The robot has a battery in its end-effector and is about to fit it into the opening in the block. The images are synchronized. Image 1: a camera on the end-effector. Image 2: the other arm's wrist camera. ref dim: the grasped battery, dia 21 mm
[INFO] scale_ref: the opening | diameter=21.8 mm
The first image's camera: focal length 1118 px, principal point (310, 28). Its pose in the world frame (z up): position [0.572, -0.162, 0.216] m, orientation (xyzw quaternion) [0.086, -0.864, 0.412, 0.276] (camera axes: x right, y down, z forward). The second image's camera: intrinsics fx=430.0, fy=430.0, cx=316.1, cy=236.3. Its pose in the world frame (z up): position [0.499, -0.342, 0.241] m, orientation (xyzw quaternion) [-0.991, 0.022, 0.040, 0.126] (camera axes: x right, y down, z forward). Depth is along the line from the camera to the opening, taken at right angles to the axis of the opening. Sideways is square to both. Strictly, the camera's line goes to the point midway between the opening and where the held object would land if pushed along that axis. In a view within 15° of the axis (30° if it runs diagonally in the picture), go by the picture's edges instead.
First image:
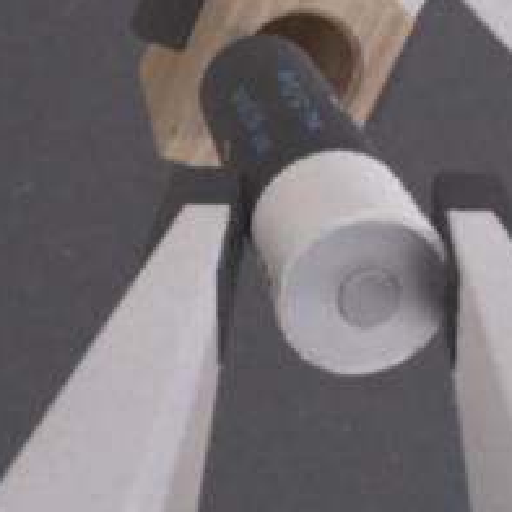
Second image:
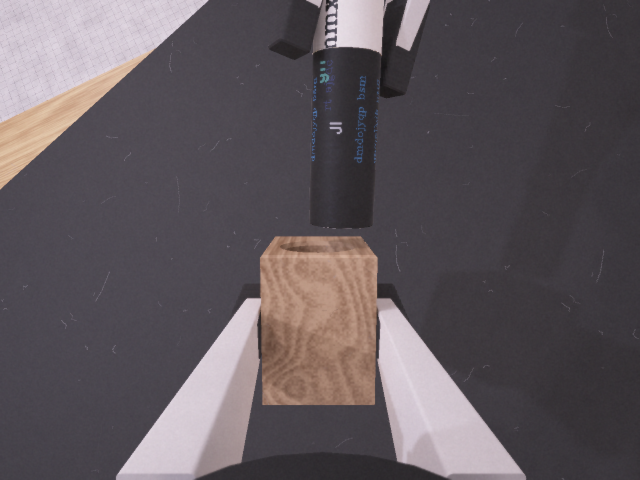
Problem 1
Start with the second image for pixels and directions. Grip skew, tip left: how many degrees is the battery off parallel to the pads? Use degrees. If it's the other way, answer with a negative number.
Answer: -14

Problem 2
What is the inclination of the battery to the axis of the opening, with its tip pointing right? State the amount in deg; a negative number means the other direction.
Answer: -2

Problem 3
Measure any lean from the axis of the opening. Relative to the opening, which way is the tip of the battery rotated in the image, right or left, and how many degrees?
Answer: Left, 2 degrees

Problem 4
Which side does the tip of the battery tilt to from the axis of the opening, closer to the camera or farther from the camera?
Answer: Farther

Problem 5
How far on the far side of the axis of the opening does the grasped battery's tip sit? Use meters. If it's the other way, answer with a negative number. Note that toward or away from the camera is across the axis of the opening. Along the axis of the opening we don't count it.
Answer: +0.0042
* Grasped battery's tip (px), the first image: (258, 91)
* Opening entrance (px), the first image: (298, 71)
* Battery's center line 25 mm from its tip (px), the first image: (288, 146)
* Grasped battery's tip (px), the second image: (340, 224)
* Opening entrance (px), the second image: (317, 246)
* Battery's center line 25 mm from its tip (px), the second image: (343, 146)
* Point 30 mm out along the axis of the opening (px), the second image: (318, 151)
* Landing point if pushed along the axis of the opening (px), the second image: (340, 244)
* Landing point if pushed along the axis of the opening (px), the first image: (252, 77)
